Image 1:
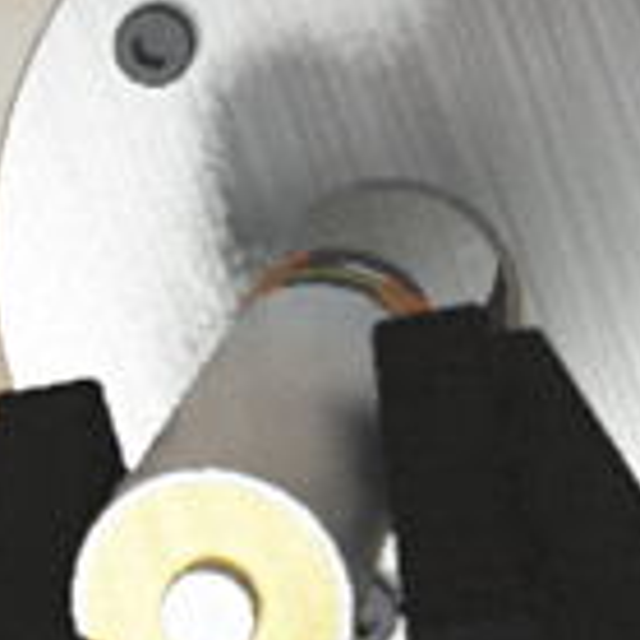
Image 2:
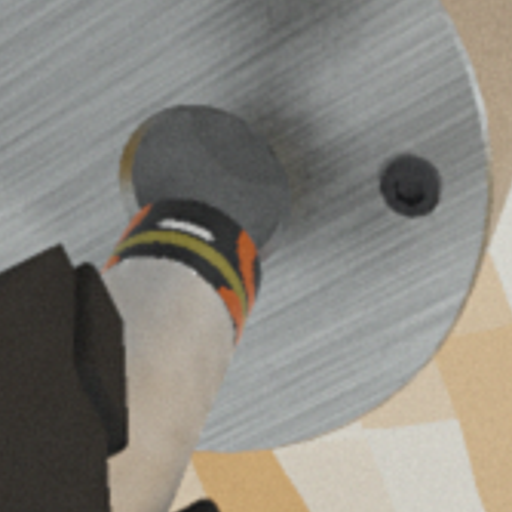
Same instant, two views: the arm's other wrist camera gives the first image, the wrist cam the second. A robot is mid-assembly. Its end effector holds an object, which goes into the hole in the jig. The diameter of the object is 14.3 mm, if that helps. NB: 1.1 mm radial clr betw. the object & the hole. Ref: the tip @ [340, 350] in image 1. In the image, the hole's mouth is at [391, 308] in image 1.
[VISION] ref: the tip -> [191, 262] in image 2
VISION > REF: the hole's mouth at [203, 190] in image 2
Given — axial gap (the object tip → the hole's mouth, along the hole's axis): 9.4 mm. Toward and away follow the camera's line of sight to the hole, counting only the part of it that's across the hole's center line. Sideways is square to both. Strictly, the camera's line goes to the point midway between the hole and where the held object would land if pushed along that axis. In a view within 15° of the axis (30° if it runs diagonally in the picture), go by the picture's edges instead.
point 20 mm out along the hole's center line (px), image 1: [389, 377]
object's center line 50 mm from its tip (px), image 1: [211, 609]
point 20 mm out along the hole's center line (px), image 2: [137, 280]
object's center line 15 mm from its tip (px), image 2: [147, 351]
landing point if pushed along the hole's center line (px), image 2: [219, 220]
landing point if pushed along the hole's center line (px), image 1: [343, 318]
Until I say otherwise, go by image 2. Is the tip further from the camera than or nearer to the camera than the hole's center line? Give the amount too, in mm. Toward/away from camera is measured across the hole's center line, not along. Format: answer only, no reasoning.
further, 1.6 mm
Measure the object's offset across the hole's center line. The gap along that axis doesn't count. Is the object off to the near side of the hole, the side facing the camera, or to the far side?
far
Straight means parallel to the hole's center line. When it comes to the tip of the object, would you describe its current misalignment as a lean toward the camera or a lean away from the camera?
Toward
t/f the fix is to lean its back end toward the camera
true
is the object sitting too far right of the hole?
yes
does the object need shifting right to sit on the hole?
no
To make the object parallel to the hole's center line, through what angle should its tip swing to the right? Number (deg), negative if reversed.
+5
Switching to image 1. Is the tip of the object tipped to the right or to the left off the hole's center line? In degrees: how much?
right, 6°
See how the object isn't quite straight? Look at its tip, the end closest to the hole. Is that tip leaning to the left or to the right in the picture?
Right
